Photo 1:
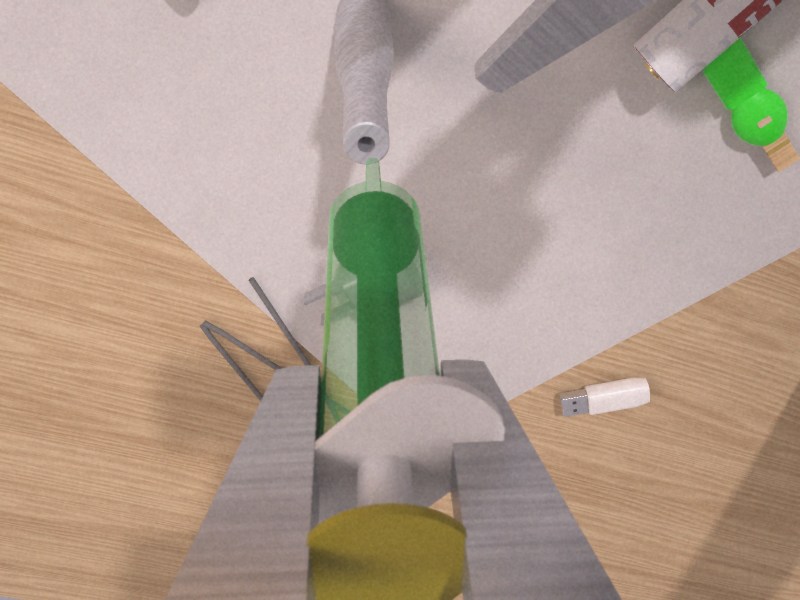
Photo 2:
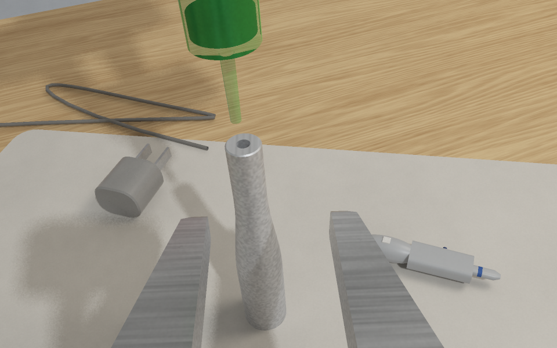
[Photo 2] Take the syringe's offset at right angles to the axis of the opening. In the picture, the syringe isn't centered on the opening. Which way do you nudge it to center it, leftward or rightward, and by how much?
Rightward, 1 mm

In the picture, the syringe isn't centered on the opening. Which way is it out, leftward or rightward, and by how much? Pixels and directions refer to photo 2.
Leftward, 1 mm

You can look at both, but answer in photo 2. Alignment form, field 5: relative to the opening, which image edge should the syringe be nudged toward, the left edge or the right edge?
Right edge

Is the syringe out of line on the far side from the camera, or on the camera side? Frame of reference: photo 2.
On the camera side, 1 mm.
